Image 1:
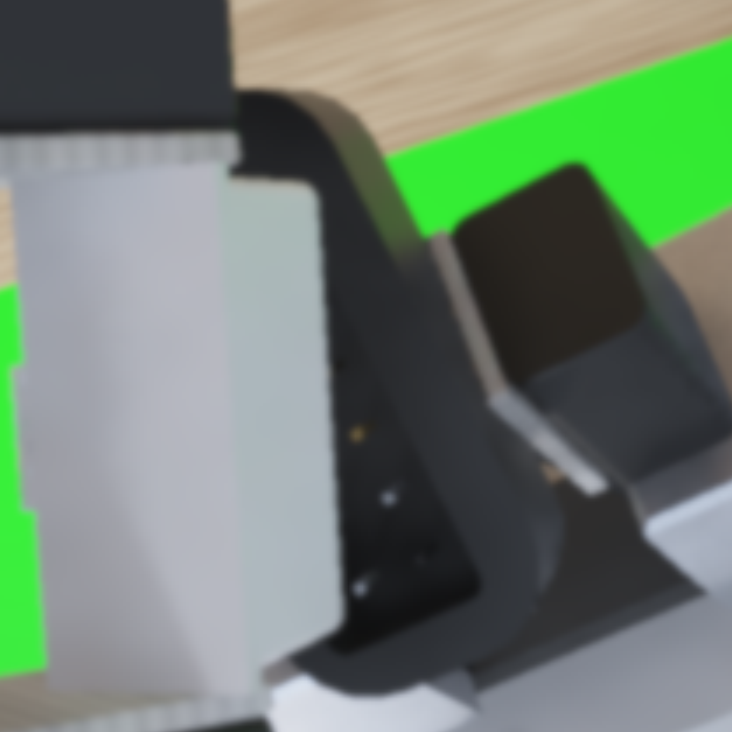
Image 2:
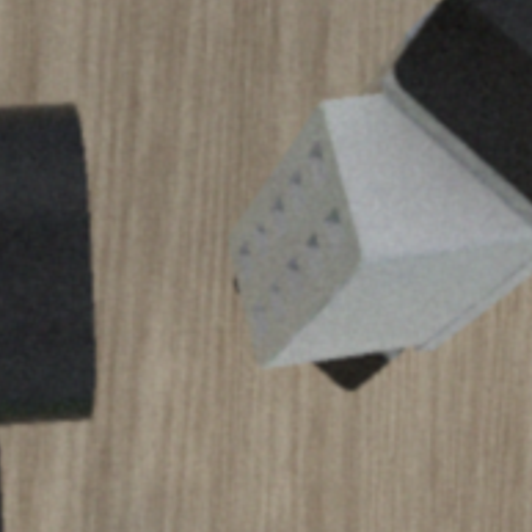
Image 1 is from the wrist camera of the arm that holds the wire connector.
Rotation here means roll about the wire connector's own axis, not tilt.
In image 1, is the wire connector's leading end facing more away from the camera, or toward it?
Away
